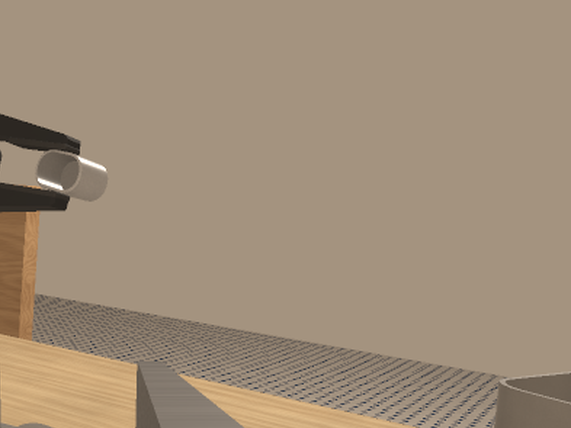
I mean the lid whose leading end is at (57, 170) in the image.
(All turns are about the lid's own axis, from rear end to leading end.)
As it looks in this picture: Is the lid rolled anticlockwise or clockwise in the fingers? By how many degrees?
clockwise, 4°
